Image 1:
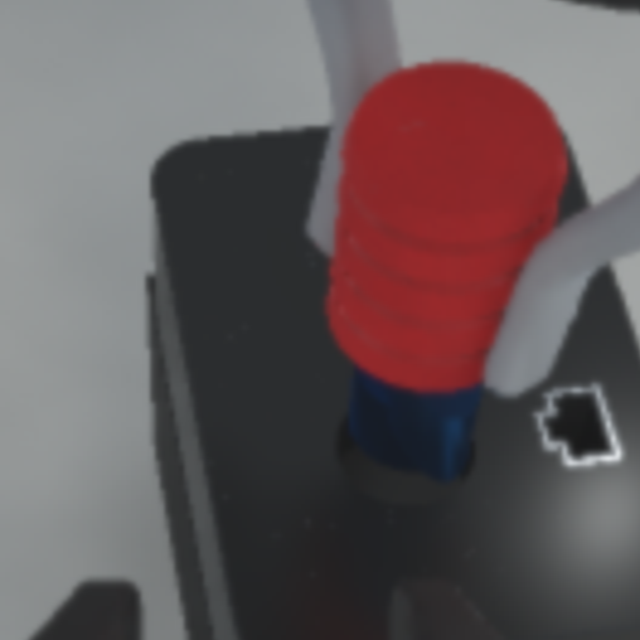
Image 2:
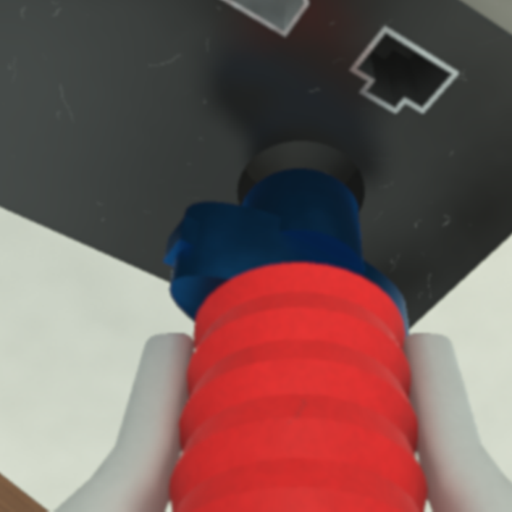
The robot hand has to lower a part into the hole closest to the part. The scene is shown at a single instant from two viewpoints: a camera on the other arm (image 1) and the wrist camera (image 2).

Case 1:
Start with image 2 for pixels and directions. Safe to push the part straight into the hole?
Yes. It's lined up and straight, so slide it straight in.
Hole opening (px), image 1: (405, 447)
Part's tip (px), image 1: (410, 423)
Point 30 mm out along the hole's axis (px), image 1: (428, 310)
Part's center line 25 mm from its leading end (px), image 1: (429, 307)
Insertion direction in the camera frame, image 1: [-0.03, 0.48, 0.88]
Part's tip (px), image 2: (299, 212)
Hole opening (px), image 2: (301, 193)
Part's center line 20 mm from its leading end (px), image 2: (299, 312)
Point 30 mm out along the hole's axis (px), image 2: (301, 345)
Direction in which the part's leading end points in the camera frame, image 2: [0.01, -0.55, 0.83]
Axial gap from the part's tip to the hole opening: 5.0 mm
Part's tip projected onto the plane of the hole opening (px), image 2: (299, 191)
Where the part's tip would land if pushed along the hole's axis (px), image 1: (406, 444)
